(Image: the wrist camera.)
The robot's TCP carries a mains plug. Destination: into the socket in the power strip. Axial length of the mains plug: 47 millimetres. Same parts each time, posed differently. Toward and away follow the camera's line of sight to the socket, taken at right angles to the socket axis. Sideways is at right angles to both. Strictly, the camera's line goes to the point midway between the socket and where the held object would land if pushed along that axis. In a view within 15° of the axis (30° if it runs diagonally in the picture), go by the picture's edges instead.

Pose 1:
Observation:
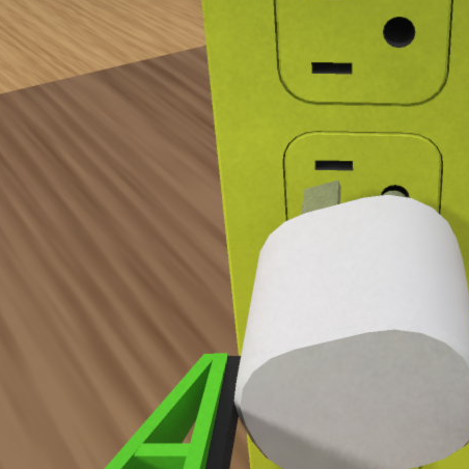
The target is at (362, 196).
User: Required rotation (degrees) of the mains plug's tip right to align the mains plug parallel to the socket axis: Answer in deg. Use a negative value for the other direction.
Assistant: 3

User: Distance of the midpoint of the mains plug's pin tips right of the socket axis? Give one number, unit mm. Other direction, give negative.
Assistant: 0.0

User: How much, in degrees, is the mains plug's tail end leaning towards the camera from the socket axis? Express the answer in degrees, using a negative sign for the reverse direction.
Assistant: -1

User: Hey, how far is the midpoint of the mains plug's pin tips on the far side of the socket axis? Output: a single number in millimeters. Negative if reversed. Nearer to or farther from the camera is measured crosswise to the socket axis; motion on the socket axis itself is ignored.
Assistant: 0.0
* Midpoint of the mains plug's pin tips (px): (361, 208)
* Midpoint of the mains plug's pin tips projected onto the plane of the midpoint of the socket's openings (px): (362, 196)

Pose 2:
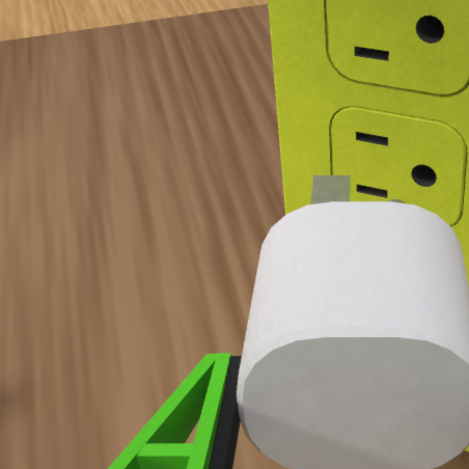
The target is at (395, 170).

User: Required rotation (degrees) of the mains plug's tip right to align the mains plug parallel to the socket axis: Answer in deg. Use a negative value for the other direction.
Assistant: 17

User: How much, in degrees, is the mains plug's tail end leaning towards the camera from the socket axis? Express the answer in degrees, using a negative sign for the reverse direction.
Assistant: 12

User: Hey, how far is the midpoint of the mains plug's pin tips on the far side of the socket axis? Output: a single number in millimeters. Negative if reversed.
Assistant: -4.6
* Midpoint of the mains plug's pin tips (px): (361, 208)
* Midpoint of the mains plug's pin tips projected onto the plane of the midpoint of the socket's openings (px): (398, 150)

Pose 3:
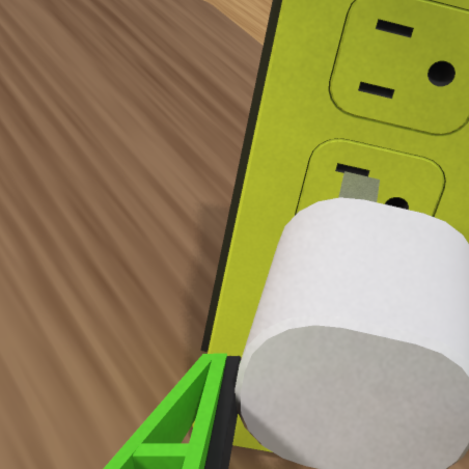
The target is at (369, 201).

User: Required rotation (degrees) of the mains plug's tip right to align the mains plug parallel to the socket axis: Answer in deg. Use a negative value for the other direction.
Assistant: -5

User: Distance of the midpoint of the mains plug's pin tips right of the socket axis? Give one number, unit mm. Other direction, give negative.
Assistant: 2.4

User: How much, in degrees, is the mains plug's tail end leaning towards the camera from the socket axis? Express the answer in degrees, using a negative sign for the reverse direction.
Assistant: 2

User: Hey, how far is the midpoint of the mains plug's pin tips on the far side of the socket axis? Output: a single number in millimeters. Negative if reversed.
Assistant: -10.7
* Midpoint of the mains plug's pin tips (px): (382, 214)
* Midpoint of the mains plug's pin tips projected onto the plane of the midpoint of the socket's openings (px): (379, 156)

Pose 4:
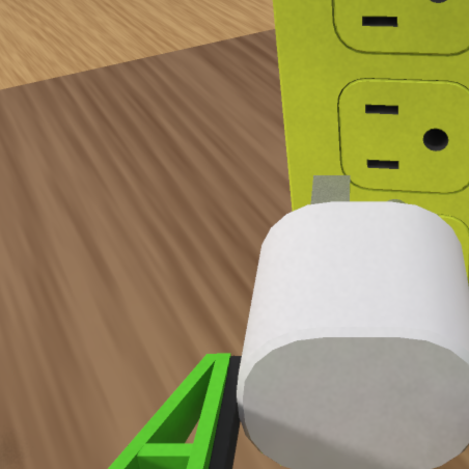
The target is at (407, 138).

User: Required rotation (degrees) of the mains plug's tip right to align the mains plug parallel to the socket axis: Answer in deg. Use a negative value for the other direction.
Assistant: 9

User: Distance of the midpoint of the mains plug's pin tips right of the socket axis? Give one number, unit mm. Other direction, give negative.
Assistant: -4.9

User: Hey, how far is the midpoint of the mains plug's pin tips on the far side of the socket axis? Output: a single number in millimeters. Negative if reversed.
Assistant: 1.4
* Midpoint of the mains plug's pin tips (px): (361, 208)
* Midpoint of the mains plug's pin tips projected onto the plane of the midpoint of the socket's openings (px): (382, 138)
